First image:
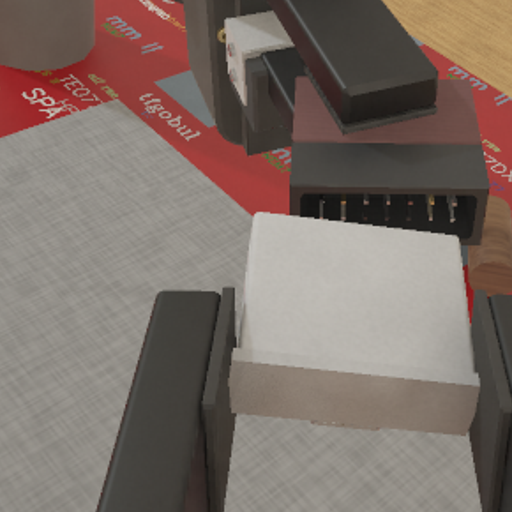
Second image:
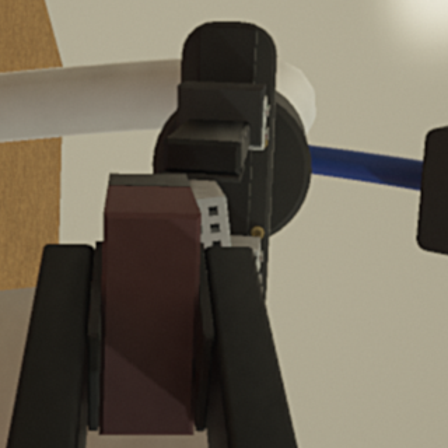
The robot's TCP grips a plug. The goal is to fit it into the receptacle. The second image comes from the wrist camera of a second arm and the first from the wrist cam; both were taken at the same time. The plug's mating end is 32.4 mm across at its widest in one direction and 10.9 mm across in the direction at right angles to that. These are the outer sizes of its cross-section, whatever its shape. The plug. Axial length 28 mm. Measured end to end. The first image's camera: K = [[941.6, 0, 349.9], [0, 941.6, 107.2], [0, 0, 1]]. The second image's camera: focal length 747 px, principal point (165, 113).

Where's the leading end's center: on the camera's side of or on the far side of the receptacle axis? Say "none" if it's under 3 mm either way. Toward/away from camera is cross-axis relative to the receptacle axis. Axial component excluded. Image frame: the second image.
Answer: Far side
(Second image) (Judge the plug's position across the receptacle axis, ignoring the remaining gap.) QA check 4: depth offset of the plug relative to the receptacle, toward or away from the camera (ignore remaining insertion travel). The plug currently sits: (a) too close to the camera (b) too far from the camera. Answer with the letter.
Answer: b
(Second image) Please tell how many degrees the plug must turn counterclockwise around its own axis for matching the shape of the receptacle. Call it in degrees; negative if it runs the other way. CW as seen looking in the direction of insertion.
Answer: 8
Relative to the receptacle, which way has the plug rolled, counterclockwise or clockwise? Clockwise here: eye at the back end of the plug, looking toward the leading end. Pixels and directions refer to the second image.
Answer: Clockwise
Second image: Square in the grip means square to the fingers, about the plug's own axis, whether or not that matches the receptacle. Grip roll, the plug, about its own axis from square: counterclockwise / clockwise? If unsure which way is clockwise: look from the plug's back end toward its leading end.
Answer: Clockwise
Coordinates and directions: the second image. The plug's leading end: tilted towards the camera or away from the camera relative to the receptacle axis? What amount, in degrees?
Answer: 0°
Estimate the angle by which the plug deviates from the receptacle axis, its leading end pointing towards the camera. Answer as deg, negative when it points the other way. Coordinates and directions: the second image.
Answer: 0
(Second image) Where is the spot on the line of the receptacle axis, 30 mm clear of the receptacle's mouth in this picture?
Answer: (142, 225)
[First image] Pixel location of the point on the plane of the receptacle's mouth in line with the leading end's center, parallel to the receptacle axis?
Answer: (351, 150)
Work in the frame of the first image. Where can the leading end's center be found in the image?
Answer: (352, 246)
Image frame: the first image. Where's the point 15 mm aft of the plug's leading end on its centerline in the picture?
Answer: (353, 321)
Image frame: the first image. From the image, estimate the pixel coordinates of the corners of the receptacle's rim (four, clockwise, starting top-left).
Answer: (300, 192), (478, 195), (471, 239), (300, 237)
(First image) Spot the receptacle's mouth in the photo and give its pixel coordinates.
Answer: (387, 216)
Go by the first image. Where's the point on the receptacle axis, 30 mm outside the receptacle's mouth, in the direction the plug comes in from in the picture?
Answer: (395, 344)
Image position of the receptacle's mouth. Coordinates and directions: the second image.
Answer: (145, 262)
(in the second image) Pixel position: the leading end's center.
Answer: (210, 263)
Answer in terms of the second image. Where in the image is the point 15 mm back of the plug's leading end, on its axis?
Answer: (203, 246)
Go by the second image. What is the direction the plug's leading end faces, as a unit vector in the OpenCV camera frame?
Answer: [0.05, 0.10, -0.99]
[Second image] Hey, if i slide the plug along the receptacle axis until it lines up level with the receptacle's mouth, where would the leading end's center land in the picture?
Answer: (222, 297)
